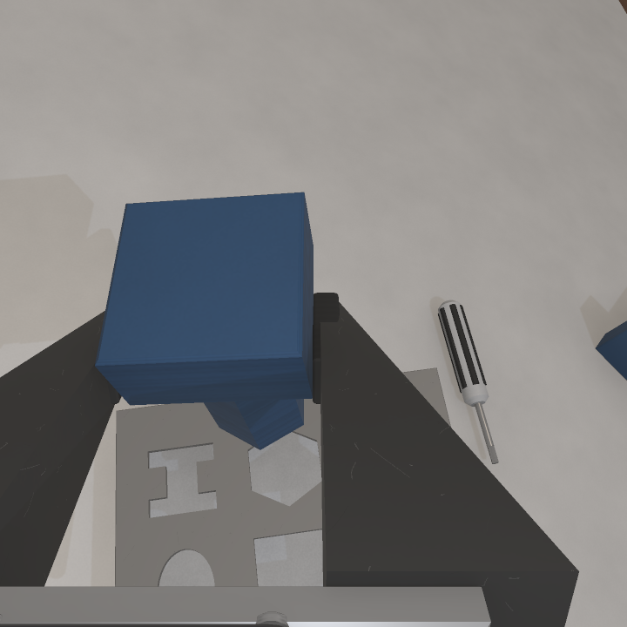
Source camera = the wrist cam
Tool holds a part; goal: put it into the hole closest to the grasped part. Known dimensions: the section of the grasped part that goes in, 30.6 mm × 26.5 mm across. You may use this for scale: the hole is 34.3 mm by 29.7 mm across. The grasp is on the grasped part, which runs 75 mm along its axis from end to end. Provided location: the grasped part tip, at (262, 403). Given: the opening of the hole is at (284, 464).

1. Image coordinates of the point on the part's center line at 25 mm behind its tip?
(247, 369)
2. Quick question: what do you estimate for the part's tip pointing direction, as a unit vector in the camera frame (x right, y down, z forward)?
[0.10, 0.50, 0.86]
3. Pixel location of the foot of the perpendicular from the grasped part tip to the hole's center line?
(269, 402)
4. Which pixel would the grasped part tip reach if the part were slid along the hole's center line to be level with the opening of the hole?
(279, 465)
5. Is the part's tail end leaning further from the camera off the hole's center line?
Yes
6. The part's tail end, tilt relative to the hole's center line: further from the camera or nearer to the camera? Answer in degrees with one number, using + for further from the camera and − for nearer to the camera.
4
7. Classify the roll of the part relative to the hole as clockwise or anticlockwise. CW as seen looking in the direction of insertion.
Clockwise
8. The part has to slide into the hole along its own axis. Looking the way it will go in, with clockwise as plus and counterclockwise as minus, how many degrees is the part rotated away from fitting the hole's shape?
+8°
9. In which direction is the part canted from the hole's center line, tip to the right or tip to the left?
Right
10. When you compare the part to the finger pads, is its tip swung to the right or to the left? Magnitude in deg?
6° right
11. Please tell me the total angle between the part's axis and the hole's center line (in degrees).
5
